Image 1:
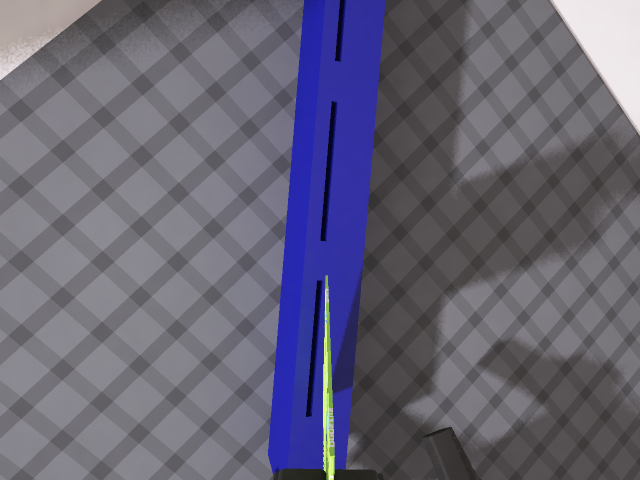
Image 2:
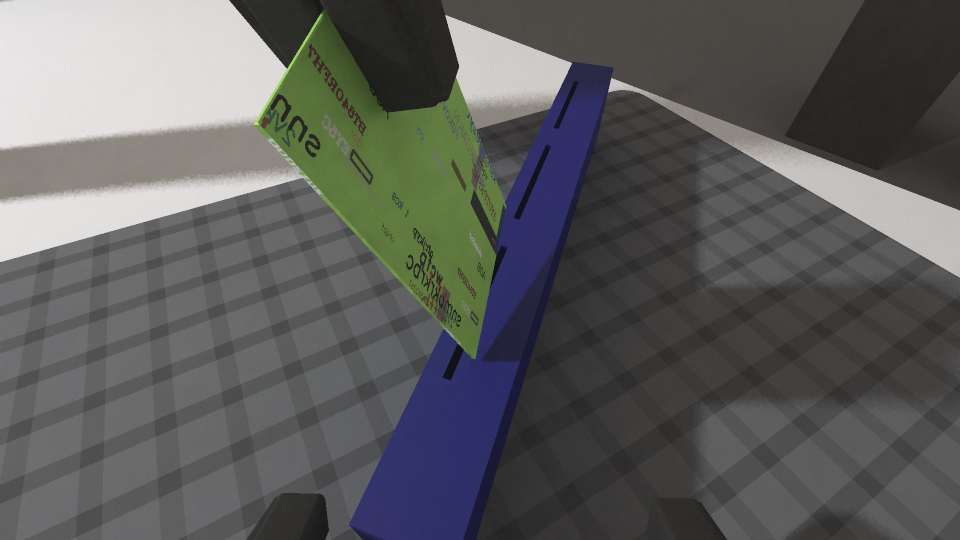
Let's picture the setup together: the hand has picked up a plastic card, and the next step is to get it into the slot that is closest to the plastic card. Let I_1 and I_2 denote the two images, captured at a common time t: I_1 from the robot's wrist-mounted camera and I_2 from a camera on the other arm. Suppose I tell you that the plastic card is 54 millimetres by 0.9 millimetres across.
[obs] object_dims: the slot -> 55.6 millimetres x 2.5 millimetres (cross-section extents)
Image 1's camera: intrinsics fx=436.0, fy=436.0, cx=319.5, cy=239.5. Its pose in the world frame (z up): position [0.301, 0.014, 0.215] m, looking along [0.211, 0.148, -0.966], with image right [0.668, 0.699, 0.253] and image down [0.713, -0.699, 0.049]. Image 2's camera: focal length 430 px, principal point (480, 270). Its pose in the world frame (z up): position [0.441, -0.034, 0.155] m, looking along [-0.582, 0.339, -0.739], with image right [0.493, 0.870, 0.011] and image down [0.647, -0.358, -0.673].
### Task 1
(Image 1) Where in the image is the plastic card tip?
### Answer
(325, 340)
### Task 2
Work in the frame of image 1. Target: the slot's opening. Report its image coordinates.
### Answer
(314, 348)
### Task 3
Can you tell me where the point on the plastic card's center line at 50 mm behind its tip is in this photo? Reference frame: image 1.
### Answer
(326, 434)
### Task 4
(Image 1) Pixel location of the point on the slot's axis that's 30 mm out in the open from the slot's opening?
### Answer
(335, 374)
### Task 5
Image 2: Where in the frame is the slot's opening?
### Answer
(479, 304)
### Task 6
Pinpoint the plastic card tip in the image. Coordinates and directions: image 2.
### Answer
(491, 275)
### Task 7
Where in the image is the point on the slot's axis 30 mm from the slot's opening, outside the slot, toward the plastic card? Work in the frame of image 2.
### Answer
(480, 234)
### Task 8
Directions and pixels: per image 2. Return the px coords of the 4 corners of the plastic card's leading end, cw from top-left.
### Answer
(503, 209), (505, 209), (476, 354), (473, 354)
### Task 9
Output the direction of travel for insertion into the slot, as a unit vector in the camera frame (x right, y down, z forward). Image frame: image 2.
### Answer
[-0.01, 0.67, 0.74]
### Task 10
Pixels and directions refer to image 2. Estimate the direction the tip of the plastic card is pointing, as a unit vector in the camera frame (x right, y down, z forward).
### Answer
[0.29, 0.50, 0.82]
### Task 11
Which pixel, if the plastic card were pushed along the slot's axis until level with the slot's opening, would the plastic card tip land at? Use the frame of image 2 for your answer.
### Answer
(490, 292)
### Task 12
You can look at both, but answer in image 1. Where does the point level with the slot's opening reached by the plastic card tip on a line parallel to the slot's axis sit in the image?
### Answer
(319, 335)
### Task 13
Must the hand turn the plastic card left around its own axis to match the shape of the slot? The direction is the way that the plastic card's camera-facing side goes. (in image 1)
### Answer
No
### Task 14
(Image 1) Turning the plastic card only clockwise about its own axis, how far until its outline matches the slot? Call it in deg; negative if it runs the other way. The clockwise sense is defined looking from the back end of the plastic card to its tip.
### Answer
+6
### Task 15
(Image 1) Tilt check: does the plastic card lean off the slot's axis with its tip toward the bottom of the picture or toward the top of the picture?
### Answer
Up
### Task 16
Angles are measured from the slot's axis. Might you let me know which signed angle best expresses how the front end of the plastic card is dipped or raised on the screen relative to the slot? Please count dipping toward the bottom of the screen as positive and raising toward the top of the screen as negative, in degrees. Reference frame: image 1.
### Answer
-15°
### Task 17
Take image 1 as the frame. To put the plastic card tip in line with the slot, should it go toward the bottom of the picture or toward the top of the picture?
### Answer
Down
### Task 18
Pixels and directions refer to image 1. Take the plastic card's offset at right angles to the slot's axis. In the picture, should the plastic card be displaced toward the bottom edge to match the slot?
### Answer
Yes
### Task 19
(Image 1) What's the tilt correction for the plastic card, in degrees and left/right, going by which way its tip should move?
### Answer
14° left
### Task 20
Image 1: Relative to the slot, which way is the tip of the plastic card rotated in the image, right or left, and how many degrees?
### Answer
Right, 14 degrees
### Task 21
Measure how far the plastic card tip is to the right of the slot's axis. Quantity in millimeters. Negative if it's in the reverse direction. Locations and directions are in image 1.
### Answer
+2.3
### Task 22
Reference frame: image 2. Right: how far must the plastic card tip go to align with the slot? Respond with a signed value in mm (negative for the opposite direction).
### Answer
-3.4
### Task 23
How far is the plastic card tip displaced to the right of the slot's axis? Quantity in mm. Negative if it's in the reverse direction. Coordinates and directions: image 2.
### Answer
+3.4
